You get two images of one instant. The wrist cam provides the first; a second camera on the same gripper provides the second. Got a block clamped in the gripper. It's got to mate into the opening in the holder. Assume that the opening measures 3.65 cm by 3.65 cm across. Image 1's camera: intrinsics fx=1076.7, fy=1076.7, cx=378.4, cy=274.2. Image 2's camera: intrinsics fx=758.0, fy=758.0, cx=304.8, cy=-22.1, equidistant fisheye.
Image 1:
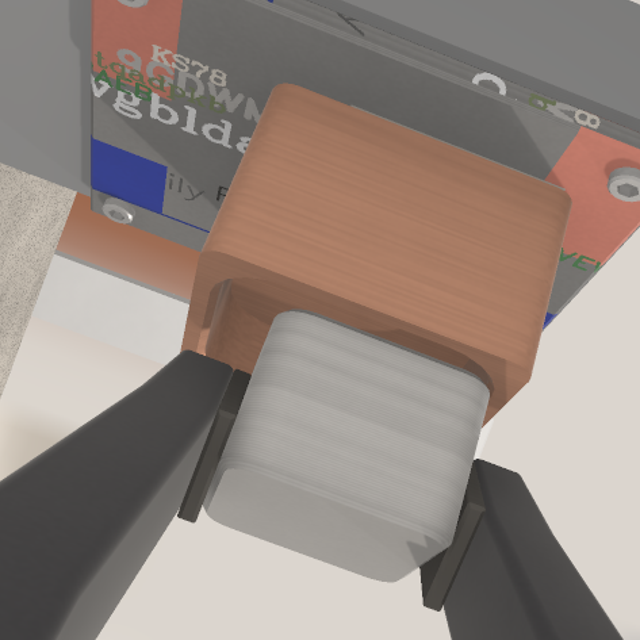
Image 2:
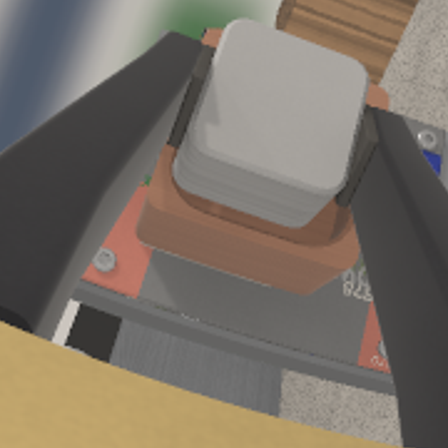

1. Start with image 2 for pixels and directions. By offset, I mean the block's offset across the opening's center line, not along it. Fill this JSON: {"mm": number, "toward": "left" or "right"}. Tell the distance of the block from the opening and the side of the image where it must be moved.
{"mm": 4.3, "toward": "right"}
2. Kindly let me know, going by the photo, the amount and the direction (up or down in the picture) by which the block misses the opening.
Down, 1.3 mm
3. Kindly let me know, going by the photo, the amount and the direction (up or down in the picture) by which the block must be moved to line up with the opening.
Up, 1.3 mm
